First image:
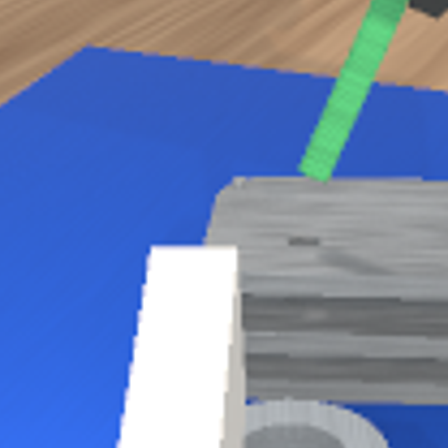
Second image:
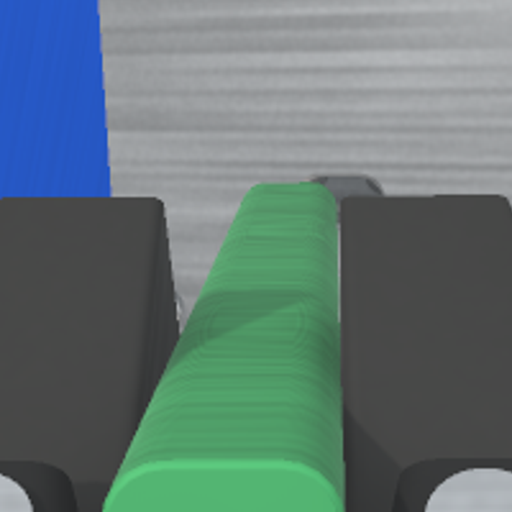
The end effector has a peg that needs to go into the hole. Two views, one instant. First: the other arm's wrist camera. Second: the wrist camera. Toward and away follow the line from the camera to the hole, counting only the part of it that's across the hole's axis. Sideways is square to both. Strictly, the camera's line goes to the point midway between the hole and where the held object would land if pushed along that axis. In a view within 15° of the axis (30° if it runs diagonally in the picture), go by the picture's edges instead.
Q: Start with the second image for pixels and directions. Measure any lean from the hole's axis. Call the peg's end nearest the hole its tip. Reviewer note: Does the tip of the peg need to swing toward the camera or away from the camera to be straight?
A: The tip needs to swing 21° toward the camera.

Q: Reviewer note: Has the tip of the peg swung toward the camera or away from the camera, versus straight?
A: The tip has swung 21° away from the camera.

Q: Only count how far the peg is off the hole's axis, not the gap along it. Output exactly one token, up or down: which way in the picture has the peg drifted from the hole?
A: up

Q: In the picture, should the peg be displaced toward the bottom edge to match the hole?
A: Yes

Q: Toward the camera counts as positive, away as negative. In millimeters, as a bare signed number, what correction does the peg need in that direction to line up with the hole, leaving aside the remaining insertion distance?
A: -2.9
